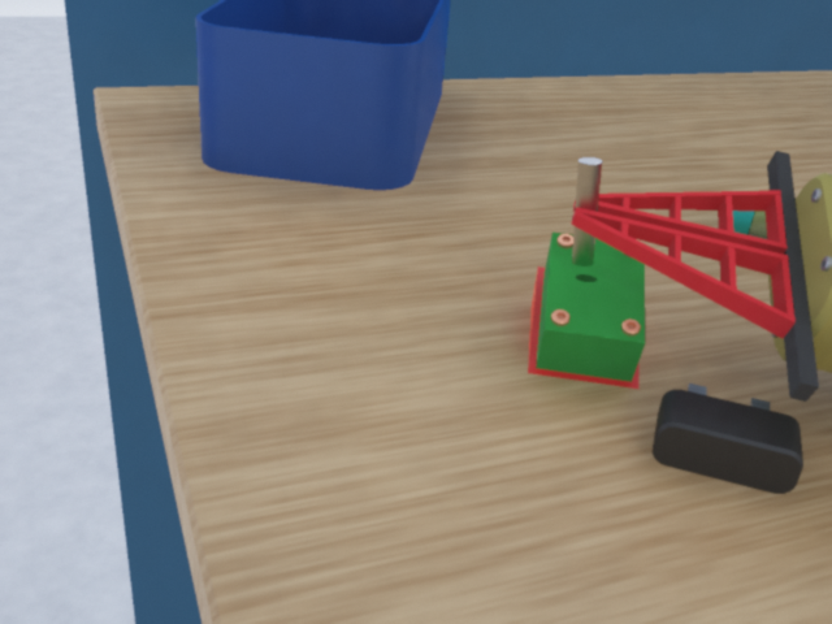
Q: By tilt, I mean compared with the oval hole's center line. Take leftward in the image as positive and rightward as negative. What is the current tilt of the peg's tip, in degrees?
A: -6.7°
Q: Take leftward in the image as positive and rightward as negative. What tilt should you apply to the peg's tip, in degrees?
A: 6.7°
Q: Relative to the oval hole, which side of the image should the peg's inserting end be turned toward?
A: Left
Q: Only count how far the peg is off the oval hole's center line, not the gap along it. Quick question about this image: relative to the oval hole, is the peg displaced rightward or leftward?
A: It's displaced leftward.
